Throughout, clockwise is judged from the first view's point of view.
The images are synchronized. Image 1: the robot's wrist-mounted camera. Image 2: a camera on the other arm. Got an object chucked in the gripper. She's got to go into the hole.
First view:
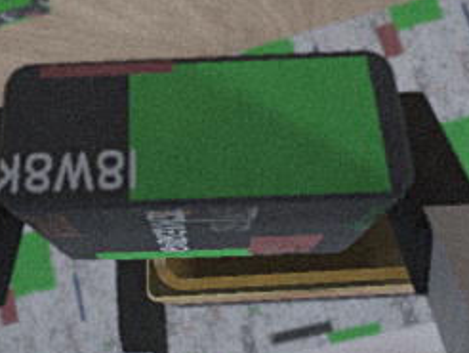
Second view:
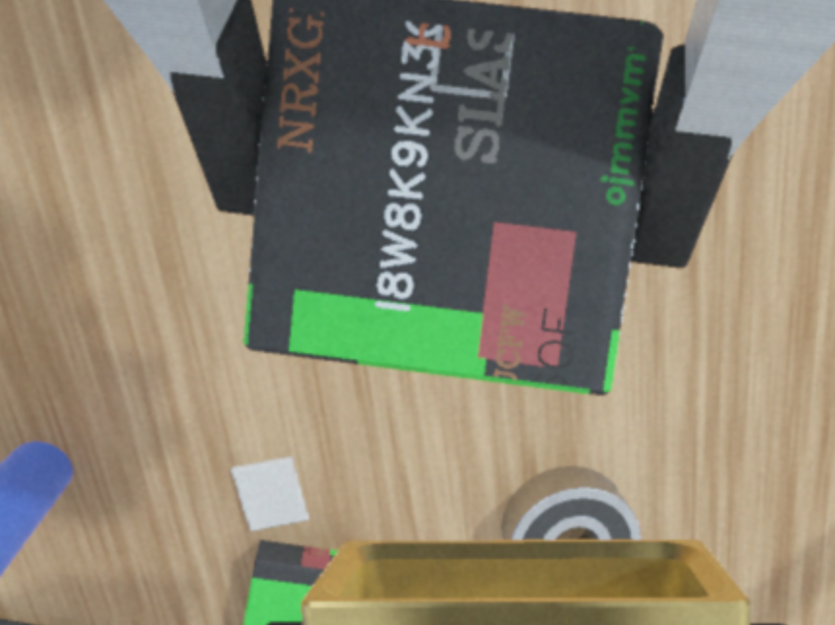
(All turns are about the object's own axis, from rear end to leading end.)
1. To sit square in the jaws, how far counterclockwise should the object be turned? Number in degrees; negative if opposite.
0
